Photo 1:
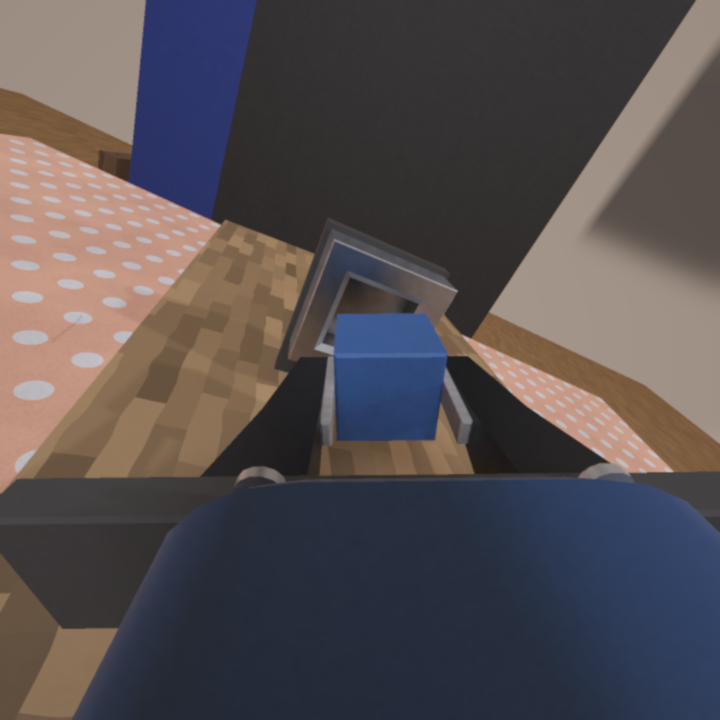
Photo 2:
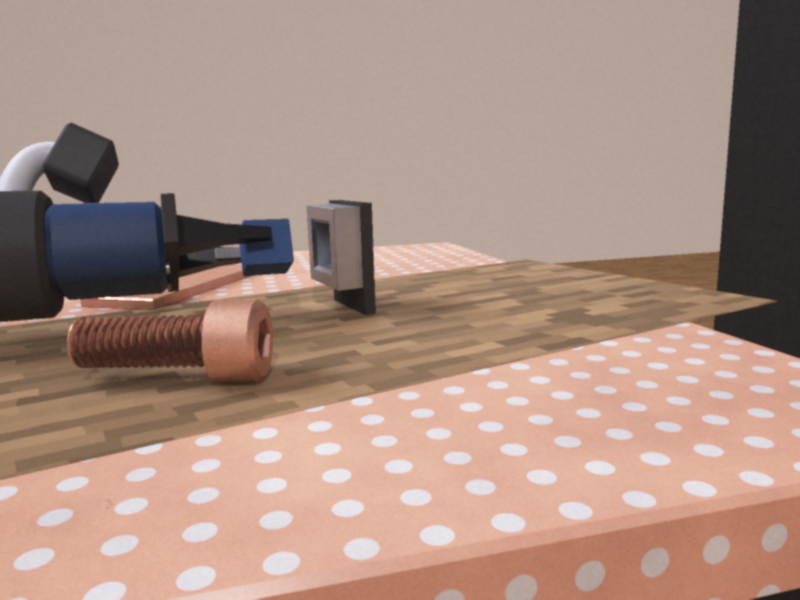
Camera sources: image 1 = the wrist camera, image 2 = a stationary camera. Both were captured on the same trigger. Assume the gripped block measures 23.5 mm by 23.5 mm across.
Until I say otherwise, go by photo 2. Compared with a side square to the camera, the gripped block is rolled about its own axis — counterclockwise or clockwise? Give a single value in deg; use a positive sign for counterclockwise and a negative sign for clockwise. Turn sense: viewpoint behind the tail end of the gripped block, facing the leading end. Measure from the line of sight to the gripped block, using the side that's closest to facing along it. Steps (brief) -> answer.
Across its leading end, its midline runs from (285, 227) to (290, 266)
Square to the camera, that would run from (286, 225) to (289, 267)
So it's rolled about 17° counterclockwise
Final answer: +17

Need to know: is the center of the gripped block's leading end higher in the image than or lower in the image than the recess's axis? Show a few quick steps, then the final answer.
Leading end at (288, 246), recess at (321, 245)
Gap along the axis ≈ 18.4 mm
Pushed straight in, it lands at (320, 244)
Its miss has a component of 2.0 px up in the image
Scale that way ≈ 1.84 px/mm
Offset = 2.0 / 1.84 = 1.1 mm
Final answer: Higher

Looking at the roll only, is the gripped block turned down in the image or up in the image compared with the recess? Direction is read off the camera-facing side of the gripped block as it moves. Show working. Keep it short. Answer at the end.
Across its leading end, its midline runs from (285, 227) to (290, 266)
Matched to the recess, that would run from (287, 225) to (289, 267)
So it's rolled about 23° up in the image
Final answer: Up

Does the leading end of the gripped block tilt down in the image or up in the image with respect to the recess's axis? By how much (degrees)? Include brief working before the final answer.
Leading end at (288, 246)
20 mm back along its center line: (250, 248)
If it were straight, that would be at (251, 249)
The difference has a component of 1.3 px up in the image
At about 1.93 px/mm, that's 1.3 / 1.93 = 0.7 mm
Its tail end leans asin(0.7 / 20) = 2° that way, so its leading end points down in the image
Final answer: 2° down

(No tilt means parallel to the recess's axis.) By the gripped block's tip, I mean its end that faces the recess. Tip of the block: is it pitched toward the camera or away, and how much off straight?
Toward, 6°

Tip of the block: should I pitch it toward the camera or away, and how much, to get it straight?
Away, 6°
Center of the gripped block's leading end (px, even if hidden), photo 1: (380, 352)
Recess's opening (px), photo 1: (370, 326)
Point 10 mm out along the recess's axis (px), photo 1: (375, 341)
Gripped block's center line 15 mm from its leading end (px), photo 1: (384, 380)
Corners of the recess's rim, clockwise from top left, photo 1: (350, 279), (420, 306), (387, 366), (321, 346)
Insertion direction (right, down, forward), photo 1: [-0.10, -0.52, 0.85]
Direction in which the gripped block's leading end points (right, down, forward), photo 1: [-0.01, -0.47, 0.88]
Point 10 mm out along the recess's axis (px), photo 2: (303, 247)
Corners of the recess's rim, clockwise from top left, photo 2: (312, 221), (328, 224), (330, 271), (314, 265)
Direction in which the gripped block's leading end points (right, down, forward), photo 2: [0.93, -0.08, 0.35]
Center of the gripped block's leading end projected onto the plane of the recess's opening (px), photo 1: (370, 323)

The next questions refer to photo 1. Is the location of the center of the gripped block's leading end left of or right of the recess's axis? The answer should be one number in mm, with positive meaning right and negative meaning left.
+0.4
